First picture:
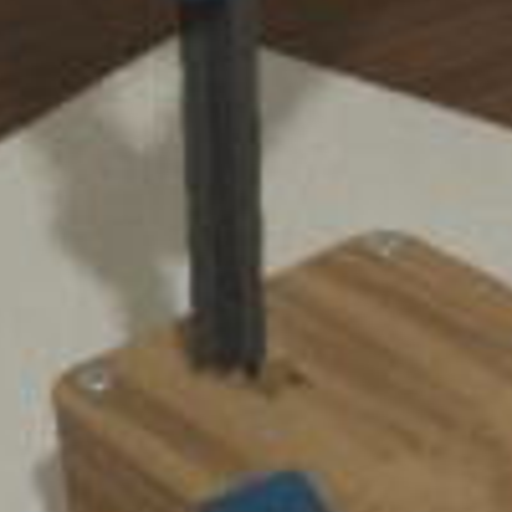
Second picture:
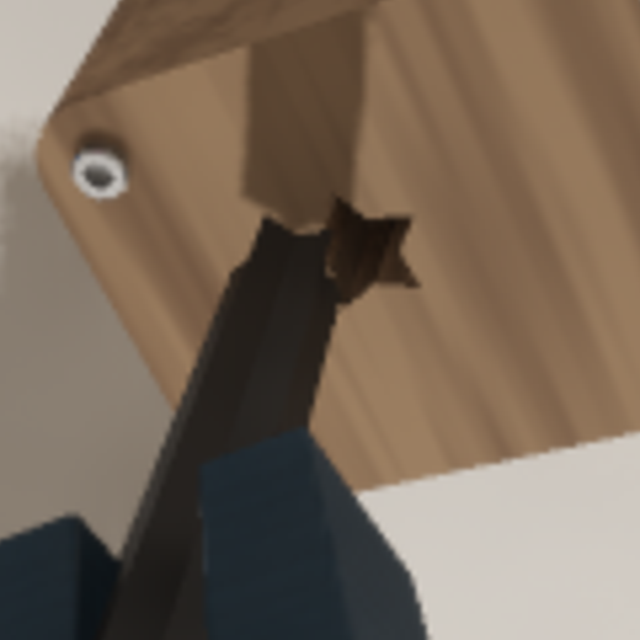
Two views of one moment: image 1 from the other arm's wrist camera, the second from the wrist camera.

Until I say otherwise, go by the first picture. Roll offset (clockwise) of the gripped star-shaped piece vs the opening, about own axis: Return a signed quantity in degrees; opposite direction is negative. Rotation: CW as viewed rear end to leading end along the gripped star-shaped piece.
-2.4
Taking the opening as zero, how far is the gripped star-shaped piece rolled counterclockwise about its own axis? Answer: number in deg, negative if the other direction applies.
2.4
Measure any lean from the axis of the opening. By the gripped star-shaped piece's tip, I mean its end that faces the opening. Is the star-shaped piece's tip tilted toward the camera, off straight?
Yes.
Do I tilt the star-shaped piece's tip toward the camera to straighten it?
No.
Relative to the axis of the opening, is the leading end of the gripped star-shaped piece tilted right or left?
left
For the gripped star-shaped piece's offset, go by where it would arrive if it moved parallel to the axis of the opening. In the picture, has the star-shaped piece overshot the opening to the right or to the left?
It has overshot to the left.
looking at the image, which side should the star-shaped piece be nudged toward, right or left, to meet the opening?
right
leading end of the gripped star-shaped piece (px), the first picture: [229, 361]
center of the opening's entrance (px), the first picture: [270, 378]
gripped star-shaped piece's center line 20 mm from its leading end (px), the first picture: [223, 187]
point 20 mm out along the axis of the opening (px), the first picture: [258, 224]
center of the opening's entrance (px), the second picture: [359, 251]
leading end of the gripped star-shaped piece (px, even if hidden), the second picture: [291, 263]
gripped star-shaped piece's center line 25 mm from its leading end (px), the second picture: [245, 404]
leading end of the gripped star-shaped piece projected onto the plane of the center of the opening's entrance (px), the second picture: [299, 240]
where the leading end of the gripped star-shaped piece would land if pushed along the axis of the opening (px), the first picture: [231, 383]
